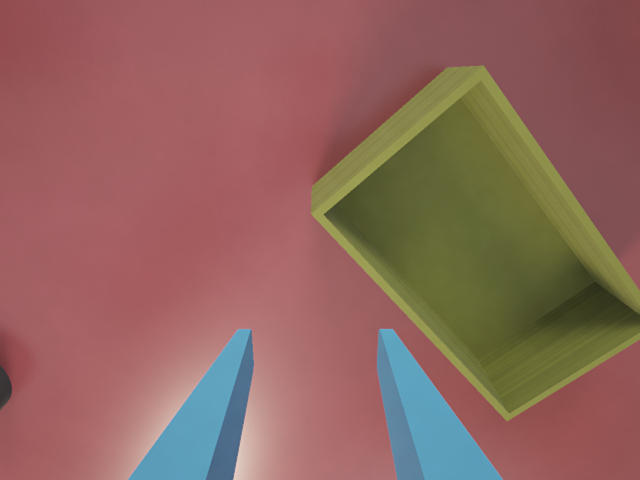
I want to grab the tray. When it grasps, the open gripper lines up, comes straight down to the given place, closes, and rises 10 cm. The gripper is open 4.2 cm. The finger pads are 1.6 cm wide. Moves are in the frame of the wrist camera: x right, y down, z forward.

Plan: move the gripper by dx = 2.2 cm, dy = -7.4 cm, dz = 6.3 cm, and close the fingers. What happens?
It's held firmly, and lifts cleanly.
